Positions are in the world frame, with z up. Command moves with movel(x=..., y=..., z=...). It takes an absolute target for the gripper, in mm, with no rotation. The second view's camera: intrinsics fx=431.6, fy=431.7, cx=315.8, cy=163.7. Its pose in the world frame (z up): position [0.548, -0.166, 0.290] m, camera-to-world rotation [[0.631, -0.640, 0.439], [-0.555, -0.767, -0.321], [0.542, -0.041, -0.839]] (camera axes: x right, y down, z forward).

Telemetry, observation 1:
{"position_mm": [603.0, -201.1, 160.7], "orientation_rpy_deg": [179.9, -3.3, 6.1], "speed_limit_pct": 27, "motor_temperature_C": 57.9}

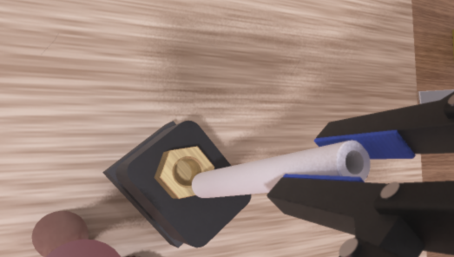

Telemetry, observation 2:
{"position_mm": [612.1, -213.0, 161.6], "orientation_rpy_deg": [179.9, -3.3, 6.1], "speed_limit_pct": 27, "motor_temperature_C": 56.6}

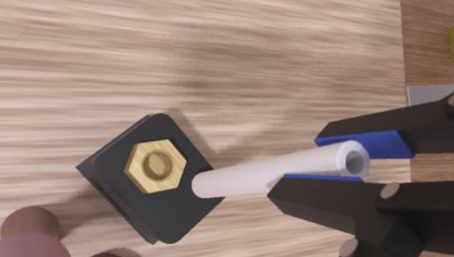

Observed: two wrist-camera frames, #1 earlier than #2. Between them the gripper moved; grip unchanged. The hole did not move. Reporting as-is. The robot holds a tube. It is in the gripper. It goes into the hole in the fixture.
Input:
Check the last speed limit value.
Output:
27%
